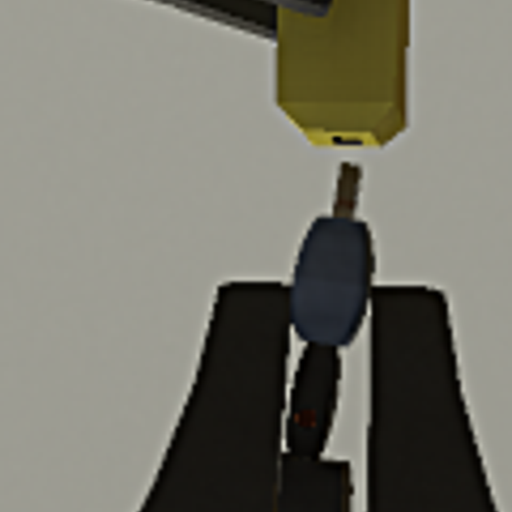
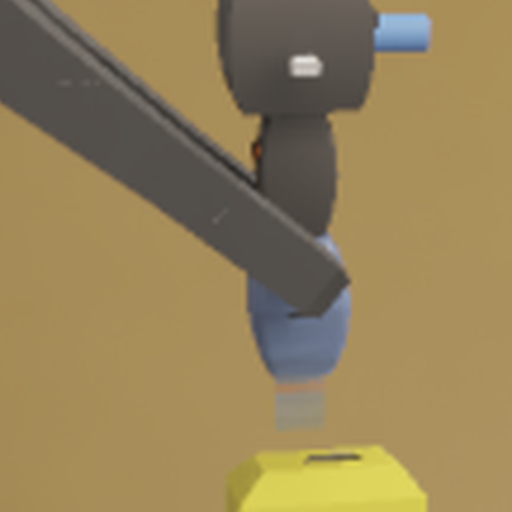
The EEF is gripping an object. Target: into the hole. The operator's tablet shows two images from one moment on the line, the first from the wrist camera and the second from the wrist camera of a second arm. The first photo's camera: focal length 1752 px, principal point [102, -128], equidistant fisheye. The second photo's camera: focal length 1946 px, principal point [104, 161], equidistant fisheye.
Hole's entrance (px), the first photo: [347, 141]
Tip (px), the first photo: [352, 165]
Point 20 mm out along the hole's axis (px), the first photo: [338, 359]
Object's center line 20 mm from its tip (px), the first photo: [316, 385]
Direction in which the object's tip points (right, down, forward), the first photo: [0.18, -0.95, 0.26]
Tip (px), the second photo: [298, 426]
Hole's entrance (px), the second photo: [333, 457]
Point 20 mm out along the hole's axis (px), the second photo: [327, 213]
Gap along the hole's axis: 2.6 mm
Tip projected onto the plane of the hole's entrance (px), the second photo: [299, 457]
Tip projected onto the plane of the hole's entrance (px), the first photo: [353, 137]
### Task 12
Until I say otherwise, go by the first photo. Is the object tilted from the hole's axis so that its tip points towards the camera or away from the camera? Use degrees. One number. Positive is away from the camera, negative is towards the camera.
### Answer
-1
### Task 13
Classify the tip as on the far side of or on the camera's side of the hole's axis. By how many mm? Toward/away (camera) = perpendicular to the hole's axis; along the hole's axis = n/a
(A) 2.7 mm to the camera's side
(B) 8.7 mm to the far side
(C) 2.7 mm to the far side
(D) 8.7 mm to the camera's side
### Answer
A
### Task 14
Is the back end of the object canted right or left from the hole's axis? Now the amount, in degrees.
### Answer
7° left
